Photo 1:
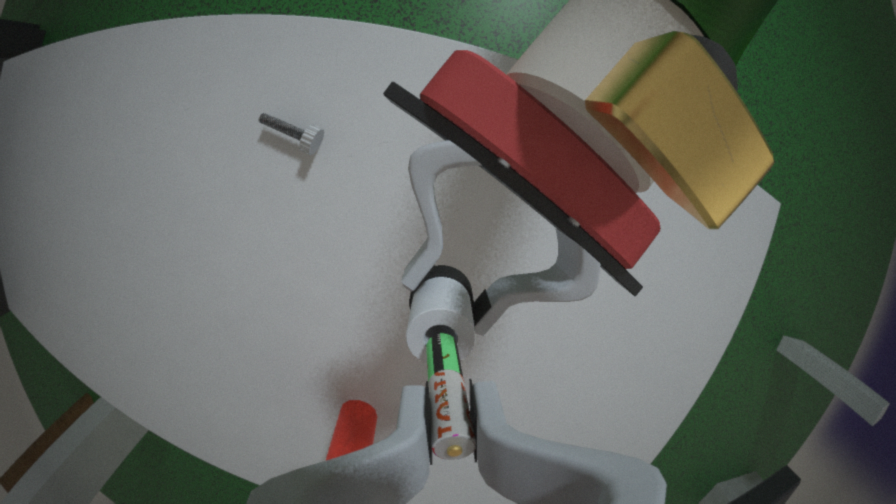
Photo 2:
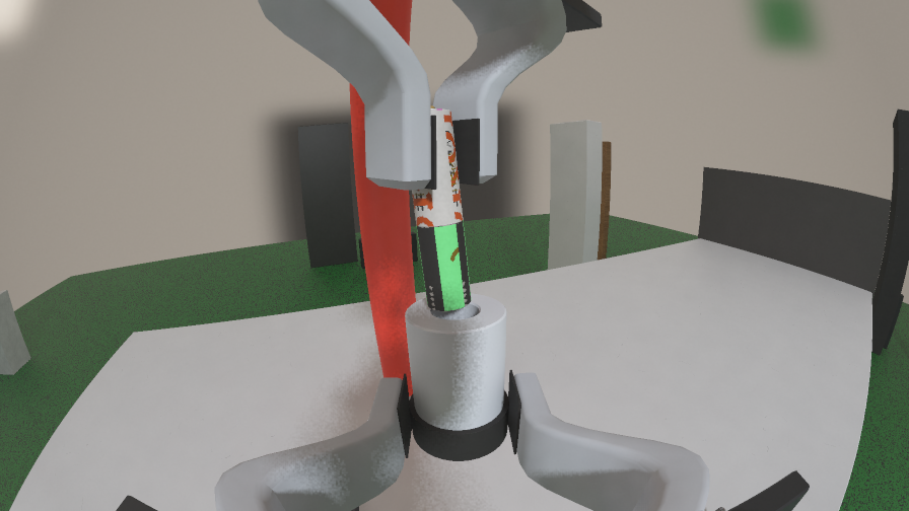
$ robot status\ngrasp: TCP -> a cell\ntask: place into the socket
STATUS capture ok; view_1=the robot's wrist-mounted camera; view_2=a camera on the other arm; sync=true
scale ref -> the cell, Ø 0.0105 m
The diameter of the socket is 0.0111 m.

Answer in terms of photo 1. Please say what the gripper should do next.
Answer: Tilt the cell's rear end 4° to the left, pivoting on its leading end. Shift the cell 1.8 mm nearer to the camera. Then slide it straight in.
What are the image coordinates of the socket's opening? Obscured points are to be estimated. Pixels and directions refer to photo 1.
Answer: (440, 339)
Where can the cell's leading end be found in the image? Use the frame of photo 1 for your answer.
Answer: (441, 345)
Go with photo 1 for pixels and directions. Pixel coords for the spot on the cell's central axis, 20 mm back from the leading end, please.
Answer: (446, 384)
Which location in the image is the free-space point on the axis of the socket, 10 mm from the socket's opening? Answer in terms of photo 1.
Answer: (440, 356)
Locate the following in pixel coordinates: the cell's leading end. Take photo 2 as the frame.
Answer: (449, 303)
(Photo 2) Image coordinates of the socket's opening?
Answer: (455, 309)
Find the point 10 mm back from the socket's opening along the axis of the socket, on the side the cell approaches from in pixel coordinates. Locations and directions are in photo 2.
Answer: (454, 268)
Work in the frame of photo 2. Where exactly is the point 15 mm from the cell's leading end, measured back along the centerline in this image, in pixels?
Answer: (442, 241)
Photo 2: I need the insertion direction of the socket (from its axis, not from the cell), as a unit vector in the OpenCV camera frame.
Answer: [0.03, 0.97, 0.23]
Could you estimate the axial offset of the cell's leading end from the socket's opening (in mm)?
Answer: 1.2 mm
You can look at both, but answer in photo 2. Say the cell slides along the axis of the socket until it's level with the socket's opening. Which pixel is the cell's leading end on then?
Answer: (449, 307)
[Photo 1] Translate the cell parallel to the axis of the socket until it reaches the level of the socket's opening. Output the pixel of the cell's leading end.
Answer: (441, 343)
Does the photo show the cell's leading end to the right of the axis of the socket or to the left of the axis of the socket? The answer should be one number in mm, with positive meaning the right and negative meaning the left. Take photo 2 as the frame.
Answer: -1.4
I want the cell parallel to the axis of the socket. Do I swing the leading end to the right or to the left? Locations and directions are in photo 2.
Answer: left
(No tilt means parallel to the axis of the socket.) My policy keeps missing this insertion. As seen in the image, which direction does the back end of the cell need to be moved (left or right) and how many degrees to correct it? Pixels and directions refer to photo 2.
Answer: Right, 4 degrees
